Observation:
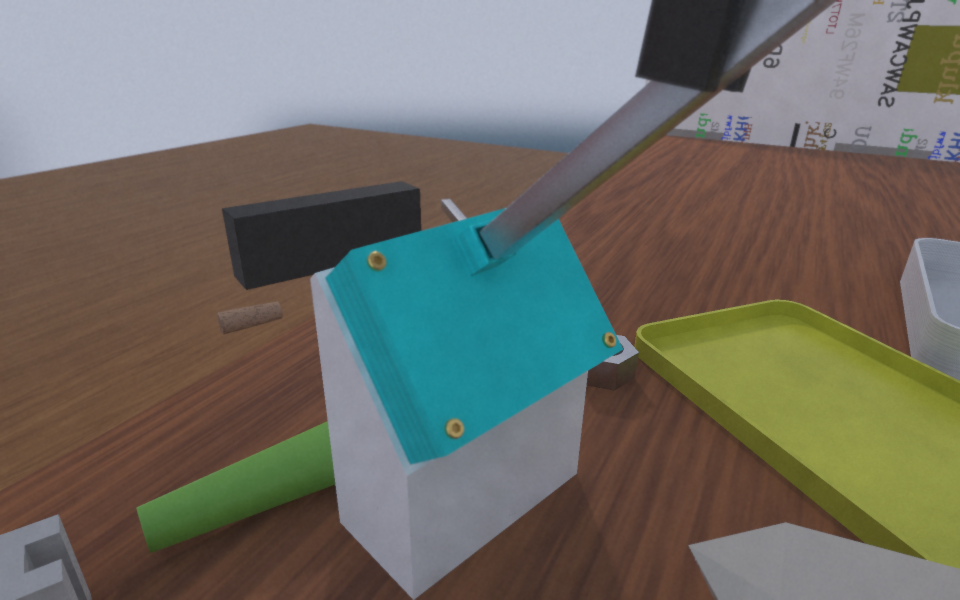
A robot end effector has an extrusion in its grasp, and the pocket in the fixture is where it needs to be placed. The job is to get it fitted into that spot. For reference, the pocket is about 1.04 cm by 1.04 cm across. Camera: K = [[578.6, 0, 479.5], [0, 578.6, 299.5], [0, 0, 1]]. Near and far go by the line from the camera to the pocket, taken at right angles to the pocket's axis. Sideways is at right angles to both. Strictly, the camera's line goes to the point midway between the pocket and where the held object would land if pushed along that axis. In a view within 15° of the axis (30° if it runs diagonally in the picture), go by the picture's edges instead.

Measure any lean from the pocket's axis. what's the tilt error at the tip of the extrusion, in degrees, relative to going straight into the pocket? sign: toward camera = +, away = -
+7.6°

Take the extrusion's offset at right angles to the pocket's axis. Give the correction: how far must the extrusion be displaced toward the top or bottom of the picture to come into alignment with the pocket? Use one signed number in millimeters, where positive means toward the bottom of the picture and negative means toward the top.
-1.3 mm

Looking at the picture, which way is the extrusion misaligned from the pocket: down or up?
Down

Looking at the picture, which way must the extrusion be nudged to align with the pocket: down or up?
Up

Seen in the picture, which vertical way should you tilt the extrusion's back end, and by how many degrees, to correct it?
Down, 3.2°

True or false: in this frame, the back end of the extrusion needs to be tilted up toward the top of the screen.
False

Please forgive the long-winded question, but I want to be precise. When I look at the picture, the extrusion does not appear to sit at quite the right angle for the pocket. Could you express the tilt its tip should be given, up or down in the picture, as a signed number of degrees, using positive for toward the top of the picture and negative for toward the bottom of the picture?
+3.2°
